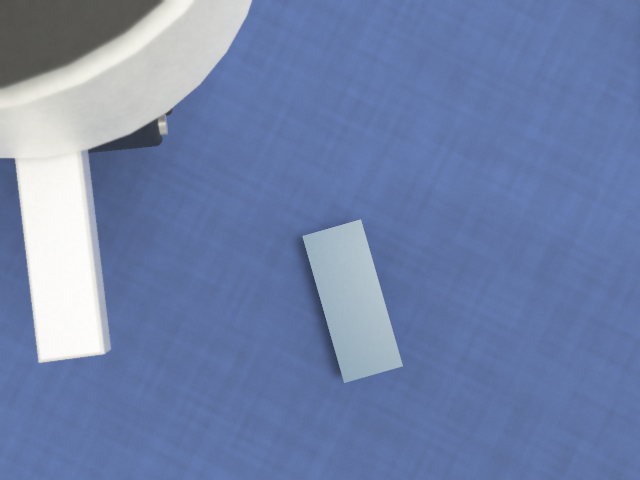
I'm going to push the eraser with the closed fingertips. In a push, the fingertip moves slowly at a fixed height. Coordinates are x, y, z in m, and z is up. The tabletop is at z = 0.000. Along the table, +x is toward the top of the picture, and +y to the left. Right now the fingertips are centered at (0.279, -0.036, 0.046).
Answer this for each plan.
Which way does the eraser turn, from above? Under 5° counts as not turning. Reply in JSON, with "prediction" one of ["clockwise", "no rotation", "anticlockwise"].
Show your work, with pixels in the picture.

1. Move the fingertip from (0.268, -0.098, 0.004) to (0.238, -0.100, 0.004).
Center of mass: (351, 299)
Path: (345, 144) to (350, 231)
Looking along the push, its line passes 0.001 m left of the center of mass.
That leaves almost no lever to turn it.
Answer: {"prediction": "no rotation"}
